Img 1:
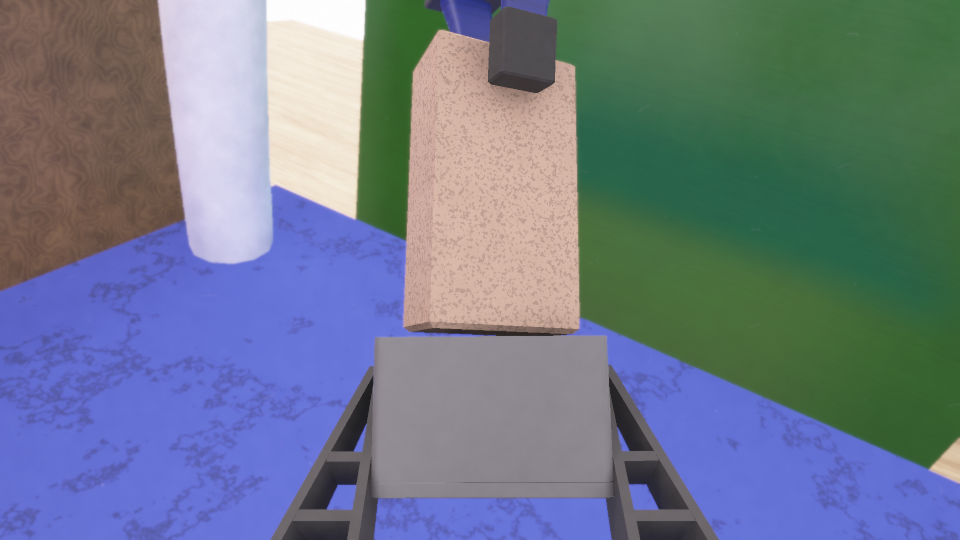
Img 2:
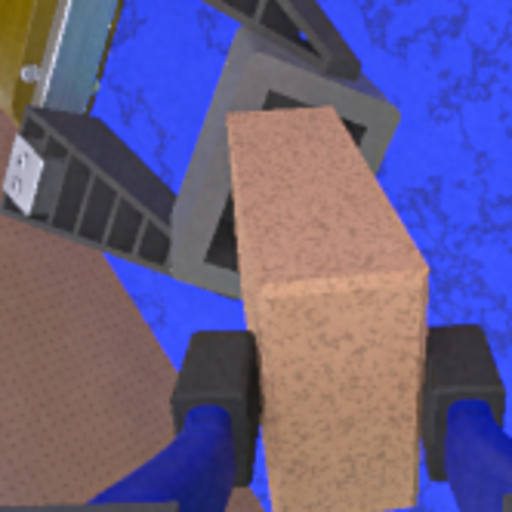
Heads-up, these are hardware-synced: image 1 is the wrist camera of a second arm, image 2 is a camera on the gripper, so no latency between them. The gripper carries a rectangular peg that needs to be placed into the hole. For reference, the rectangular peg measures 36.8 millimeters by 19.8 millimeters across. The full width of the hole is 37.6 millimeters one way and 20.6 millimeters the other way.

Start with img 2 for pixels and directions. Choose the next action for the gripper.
Turn the rectangular peg 24° clockwise, as seen from its back end. Then slide it straight in.
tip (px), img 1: (490, 333)
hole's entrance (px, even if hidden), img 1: (489, 339)
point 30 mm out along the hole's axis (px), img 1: (488, 216)
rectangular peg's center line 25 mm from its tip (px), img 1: (491, 230)
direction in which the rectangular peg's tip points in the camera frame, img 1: [-0.02, 0.98, -0.18]
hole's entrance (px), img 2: (283, 196)
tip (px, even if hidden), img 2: (283, 199)
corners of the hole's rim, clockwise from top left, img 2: (269, 89), (367, 127), (295, 290), (202, 262)
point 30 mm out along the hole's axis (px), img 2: (304, 260)
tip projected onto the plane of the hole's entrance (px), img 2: (283, 196)
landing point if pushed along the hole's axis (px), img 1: (490, 339)
